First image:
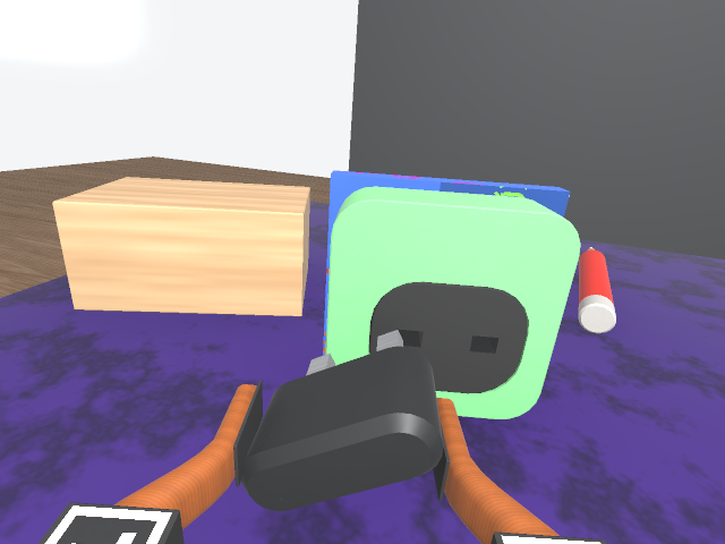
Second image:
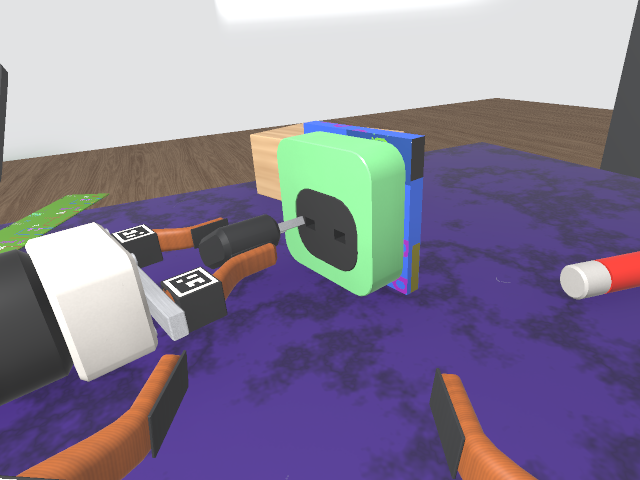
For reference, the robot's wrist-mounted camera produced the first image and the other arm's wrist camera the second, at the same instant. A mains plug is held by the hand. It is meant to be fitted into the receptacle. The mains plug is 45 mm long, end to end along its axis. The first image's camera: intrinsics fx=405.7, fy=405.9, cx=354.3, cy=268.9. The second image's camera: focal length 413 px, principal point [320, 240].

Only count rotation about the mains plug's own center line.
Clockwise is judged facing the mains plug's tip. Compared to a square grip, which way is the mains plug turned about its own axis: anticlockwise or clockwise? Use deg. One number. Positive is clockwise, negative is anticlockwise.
+28
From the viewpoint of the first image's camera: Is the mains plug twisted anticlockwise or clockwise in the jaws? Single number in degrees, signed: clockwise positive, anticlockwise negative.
-28
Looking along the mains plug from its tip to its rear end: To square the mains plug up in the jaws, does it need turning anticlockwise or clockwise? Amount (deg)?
28° anticlockwise
